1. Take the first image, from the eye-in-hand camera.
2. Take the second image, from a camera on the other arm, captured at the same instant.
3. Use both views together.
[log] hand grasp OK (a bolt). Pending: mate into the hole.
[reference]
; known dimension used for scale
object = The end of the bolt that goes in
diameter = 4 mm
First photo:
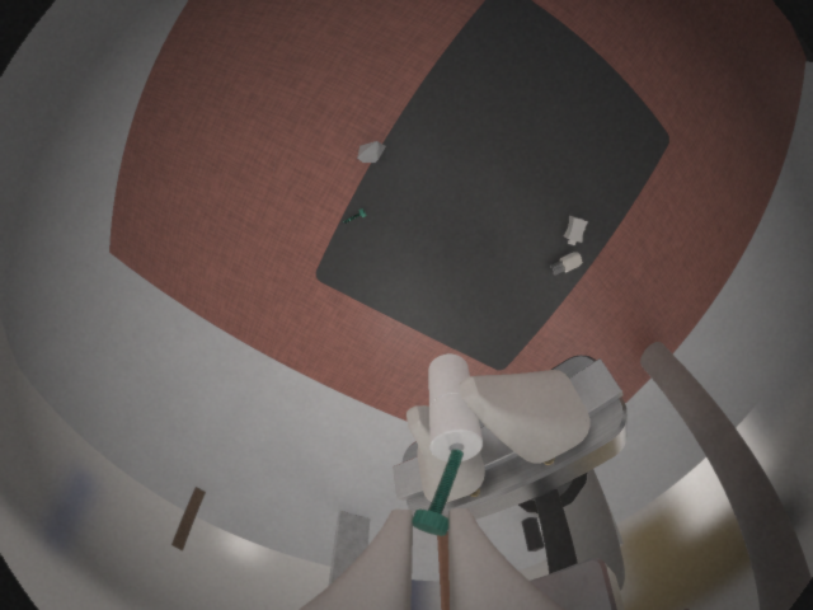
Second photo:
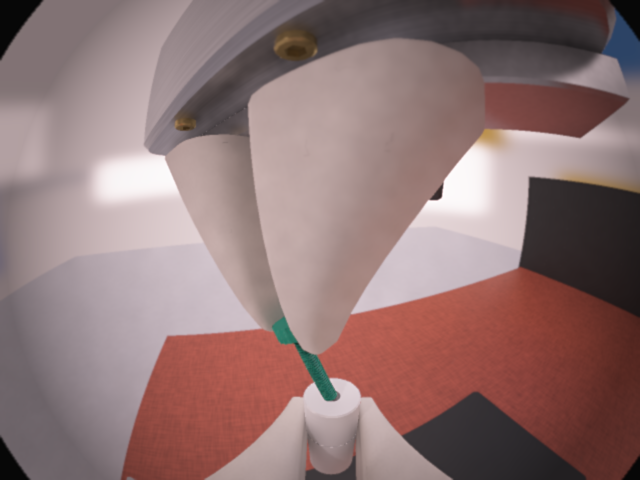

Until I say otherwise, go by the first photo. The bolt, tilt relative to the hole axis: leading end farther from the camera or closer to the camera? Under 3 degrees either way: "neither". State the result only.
Closer

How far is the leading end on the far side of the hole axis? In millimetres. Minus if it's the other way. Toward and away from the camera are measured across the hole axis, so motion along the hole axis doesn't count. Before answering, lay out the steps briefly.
The first photo: leading end at [457, 452], hole at [456, 447]
The second photo: leading end at [330, 396], hole at [332, 395]
Let g be the gap along the axis, d the offset away from the first photo's camera, and s the offset to the right in the first photo
s ≈ 0.2 mm
In the first photo it looks 1.4 mm out along the axis: 0.79 g + 0.61 d = 1.4
In the second photo it looks -0.2 mm out along the axis: 0.68 g - 0.65 d - 0.35 s = -0.2
Solving: g = 0.9 mm, d = 1.1 mm
Answer: 1.1
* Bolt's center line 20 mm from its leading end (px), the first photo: [434, 513]
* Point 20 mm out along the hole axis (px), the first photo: [461, 508]
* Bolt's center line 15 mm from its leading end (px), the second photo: [307, 354]
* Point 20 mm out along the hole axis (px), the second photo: [332, 336]
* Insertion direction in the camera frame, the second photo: [0.01, 0.98, 0.20]
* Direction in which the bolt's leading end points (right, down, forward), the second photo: [0.37, 0.93, 0.09]
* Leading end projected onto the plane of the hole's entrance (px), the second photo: [330, 398]
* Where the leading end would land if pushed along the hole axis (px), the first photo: [457, 450]
